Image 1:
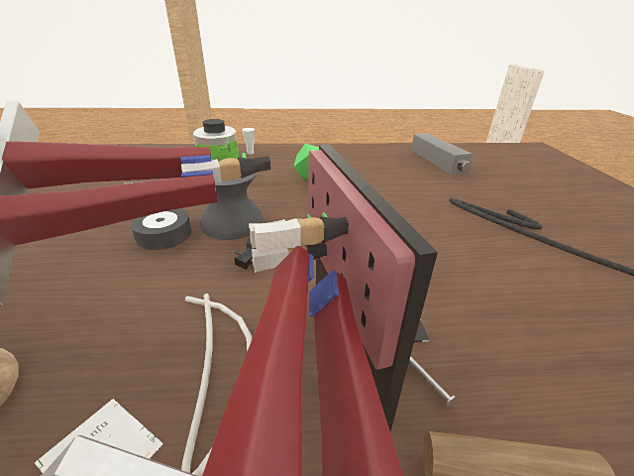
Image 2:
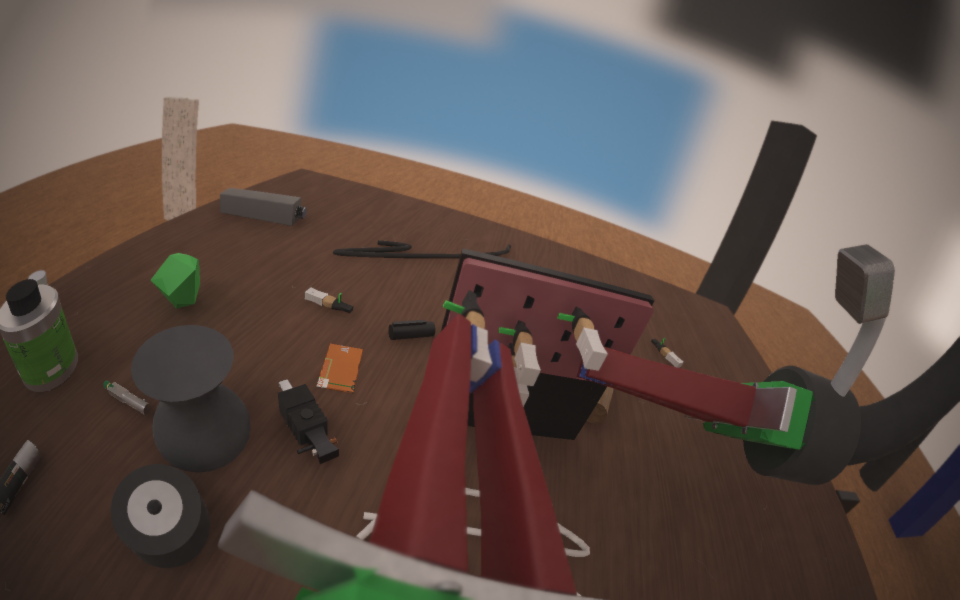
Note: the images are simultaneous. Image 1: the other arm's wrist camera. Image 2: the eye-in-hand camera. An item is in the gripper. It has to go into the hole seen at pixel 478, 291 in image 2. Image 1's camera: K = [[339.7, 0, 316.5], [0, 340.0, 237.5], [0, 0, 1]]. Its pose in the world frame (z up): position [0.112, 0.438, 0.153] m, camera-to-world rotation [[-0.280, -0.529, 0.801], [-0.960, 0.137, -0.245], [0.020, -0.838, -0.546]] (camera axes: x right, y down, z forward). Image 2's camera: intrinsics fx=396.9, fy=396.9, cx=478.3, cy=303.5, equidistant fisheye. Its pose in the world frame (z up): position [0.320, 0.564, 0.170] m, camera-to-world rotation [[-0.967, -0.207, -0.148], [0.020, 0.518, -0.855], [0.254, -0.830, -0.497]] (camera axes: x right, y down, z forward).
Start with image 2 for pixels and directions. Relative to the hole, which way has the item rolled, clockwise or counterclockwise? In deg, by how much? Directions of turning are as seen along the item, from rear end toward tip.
Clockwise, 13°
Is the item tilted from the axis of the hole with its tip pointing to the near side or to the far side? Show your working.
Tip at (469, 297)
30 mm back along its center line: (473, 340)
If it were straight, that would be at (469, 336)
The difference has a component of 3.4 px to the far side
At about 2.08 px/mm, that's 3.4 / 2.08 = 1.6 mm
Its rear end leans asin(1.6 / 30) = 3° that way, so its tip points to the near side
Answer: Near side
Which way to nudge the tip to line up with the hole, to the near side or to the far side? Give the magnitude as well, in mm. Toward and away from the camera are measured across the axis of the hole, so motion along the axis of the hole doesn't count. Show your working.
Image 2: tip at (469, 297), hole at (478, 291)
Image 1: tip at (269, 163), hole at (313, 178)
Let g be the gap along the axis, d the offset away from image 2's camera, and s the offset to the right in image 2
s ≈ -4.2 mm
In image 2 it looks 2.7 mm out along the axis: 0.49 g + 0.87 d + 0.02 s = 2.7
In image 1 it looks 24.0 mm out along the axis: 0.97 g + 0.04 d - 0.25 s = 24.0
Solving: g = 24.1 mm, d = -10.4 mm
Answer: Far side, 10.4 mm
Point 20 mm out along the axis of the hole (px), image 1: (279, 182)
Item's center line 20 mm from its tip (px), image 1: (234, 168)
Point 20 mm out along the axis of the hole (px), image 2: (479, 312)
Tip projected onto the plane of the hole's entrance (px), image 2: (469, 273)
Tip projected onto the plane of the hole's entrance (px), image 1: (310, 160)
